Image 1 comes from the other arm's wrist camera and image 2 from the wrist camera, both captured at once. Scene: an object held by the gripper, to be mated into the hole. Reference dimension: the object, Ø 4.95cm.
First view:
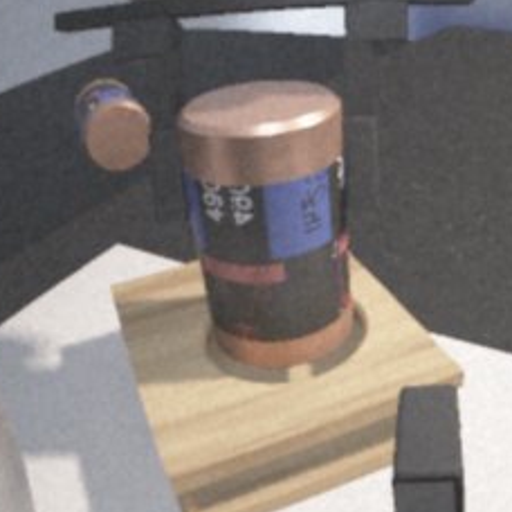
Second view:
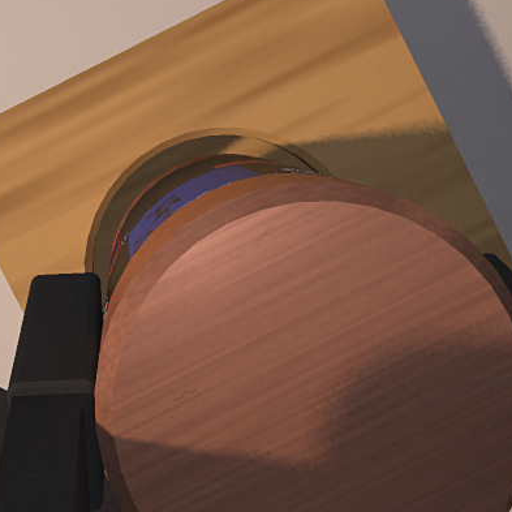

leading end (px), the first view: (283, 327)
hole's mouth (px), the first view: (283, 327)
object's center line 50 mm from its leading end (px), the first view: (267, 198)
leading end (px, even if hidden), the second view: (226, 269)
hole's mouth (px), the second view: (226, 269)
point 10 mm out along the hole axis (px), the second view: (232, 278)
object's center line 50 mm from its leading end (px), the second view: (269, 332)
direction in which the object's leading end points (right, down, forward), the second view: [-0.01, -0.02, 1.00]
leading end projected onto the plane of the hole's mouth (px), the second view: (226, 269)
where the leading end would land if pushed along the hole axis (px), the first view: (283, 327)
